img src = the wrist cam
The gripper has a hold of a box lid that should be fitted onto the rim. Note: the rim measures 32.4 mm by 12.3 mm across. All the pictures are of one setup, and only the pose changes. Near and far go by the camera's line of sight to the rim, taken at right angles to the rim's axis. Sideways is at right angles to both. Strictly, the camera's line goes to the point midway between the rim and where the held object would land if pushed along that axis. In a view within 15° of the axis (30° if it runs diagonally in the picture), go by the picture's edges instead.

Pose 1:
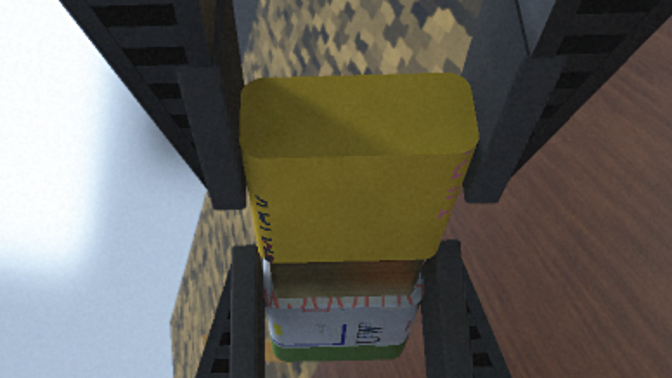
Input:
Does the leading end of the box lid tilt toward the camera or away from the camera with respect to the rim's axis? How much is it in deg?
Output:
0 degrees
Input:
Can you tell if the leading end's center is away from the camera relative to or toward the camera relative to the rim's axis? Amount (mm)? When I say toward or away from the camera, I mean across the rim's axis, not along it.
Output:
0 mm
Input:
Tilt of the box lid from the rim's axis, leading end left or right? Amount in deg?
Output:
0 degrees
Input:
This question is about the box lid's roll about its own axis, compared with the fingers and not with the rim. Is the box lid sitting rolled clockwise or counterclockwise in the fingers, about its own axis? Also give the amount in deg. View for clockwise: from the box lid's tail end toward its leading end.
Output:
0 degrees
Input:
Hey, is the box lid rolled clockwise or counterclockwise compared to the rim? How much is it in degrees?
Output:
0 degrees
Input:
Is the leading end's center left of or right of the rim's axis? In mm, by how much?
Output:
0 mm
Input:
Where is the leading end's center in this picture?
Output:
(347, 227)

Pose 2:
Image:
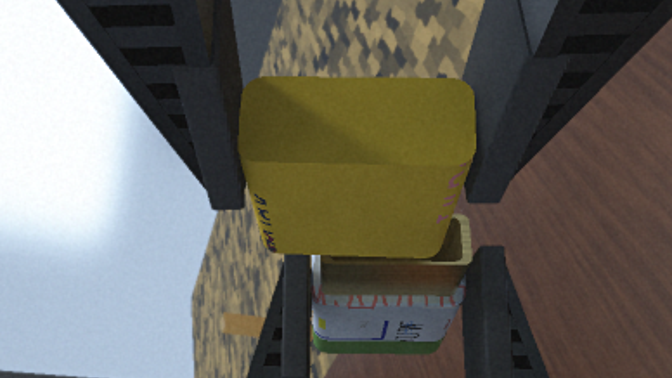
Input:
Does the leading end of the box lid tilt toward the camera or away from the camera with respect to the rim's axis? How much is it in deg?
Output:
away, 3 degrees
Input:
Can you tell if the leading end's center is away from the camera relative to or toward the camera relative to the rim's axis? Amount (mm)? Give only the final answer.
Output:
toward, 2 mm
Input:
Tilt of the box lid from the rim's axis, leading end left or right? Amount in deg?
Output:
right, 1 degree
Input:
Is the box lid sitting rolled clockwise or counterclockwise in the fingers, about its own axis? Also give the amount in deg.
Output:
clockwise, 5 degrees
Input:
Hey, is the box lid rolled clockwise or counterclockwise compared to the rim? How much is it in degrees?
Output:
clockwise, 2 degrees
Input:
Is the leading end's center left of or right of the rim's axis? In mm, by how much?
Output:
left, 10 mm
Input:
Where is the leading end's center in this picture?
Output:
(351, 221)

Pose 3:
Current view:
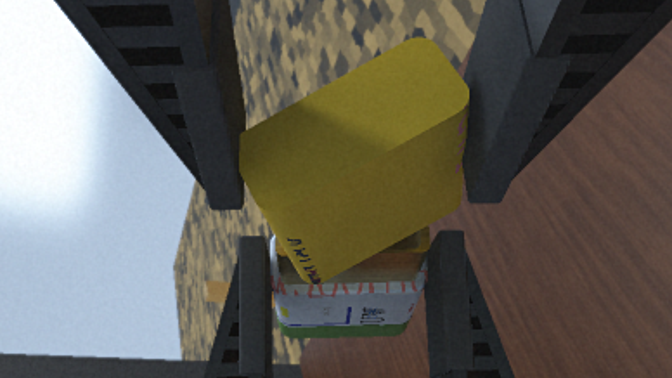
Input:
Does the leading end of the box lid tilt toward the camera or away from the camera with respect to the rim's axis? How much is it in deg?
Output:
away, 3 degrees
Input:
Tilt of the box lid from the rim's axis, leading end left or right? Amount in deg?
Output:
right, 10 degrees
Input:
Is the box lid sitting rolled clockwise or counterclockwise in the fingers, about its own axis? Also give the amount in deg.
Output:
counterclockwise, 25 degrees
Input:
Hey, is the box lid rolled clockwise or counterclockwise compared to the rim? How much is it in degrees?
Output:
counterclockwise, 25 degrees
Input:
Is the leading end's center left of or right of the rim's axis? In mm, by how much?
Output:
right, 3 mm
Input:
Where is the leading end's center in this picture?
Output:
(369, 217)

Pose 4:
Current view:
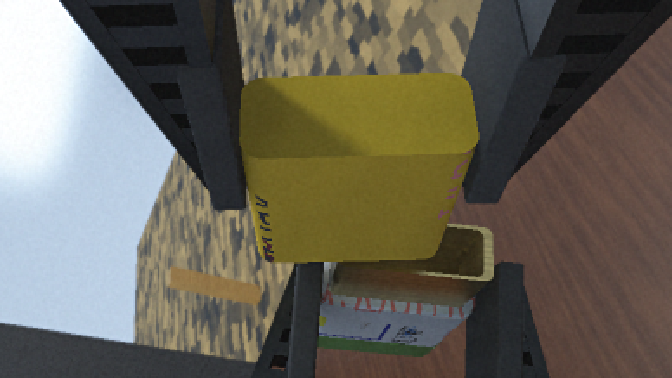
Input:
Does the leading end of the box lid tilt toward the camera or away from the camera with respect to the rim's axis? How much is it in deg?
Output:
toward, 3 degrees
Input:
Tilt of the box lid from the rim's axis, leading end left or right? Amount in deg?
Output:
right, 8 degrees
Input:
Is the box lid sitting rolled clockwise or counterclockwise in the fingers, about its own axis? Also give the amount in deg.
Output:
0 degrees
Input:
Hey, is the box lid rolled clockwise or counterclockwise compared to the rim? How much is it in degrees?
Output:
counterclockwise, 5 degrees
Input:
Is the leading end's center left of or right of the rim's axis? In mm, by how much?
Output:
left, 15 mm
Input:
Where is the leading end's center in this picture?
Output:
(347, 227)

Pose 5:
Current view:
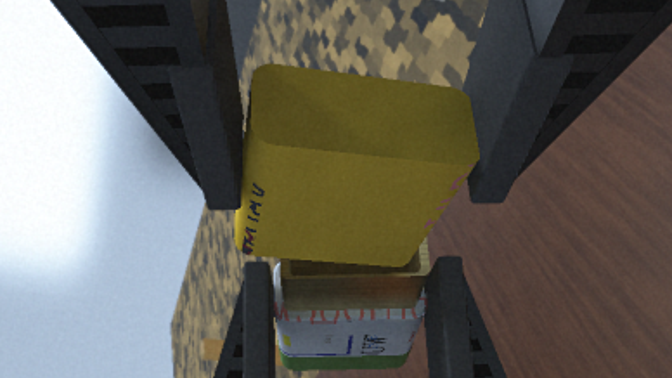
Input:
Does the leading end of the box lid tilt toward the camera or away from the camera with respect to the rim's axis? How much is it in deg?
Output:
toward, 2 degrees
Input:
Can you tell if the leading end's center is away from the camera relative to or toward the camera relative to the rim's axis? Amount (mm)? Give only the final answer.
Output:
toward, 1 mm
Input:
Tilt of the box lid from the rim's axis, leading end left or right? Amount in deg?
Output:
left, 11 degrees
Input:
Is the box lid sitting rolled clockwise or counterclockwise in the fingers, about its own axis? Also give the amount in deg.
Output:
0 degrees
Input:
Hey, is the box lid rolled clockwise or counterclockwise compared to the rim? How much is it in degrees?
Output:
0 degrees
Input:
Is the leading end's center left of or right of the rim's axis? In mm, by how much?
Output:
left, 7 mm
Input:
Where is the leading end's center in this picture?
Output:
(324, 227)

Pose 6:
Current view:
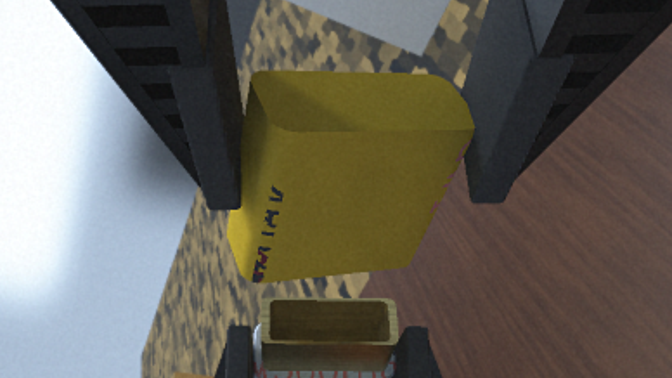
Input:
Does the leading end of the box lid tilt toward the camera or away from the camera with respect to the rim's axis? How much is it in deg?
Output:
toward, 13 degrees
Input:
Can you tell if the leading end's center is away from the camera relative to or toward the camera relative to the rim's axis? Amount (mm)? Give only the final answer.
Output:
away, 2 mm
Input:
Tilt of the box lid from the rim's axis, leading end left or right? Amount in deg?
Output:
left, 8 degrees
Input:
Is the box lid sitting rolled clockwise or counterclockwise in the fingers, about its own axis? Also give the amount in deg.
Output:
counterclockwise, 18 degrees
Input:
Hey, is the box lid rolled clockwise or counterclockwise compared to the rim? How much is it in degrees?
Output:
counterclockwise, 17 degrees
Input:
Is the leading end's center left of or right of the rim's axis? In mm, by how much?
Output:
left, 4 mm
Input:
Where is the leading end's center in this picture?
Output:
(321, 246)

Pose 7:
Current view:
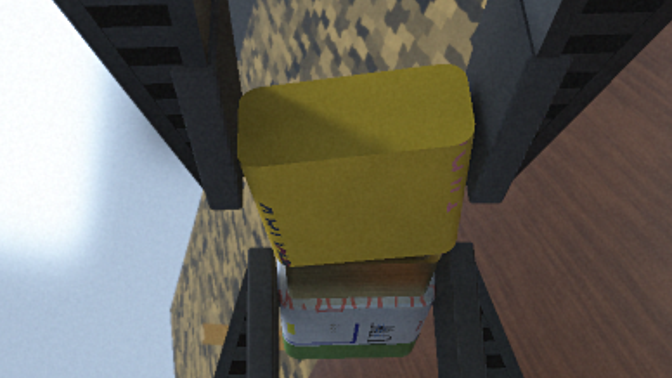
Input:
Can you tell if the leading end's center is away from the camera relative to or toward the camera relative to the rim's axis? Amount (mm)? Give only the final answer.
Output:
0 mm
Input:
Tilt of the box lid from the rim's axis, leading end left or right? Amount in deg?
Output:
right, 8 degrees
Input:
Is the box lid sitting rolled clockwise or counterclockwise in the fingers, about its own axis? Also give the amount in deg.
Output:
0 degrees
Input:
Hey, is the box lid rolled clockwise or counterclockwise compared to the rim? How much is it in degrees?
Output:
0 degrees
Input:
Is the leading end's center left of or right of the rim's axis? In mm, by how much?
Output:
0 mm
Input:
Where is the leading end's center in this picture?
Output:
(363, 226)

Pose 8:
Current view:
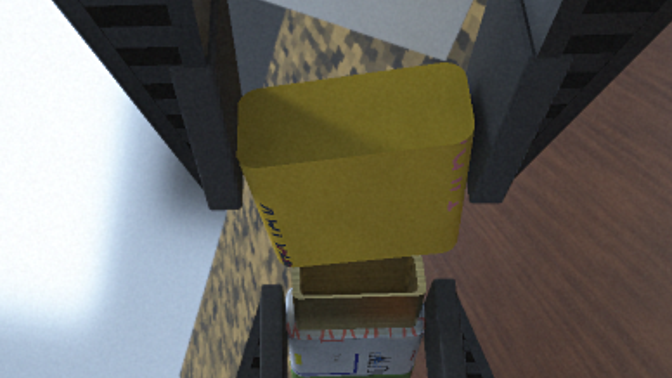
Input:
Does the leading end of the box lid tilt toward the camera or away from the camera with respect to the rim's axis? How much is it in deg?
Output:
away, 6 degrees
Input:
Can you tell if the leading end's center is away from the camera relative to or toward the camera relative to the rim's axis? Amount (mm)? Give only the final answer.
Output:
toward, 5 mm
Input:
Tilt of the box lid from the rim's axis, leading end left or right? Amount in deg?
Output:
right, 6 degrees
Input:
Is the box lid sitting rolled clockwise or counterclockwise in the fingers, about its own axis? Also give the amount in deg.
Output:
0 degrees
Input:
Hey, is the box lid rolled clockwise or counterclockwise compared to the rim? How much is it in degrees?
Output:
0 degrees
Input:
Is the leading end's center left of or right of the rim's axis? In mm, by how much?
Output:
0 mm
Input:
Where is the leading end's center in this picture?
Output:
(364, 226)
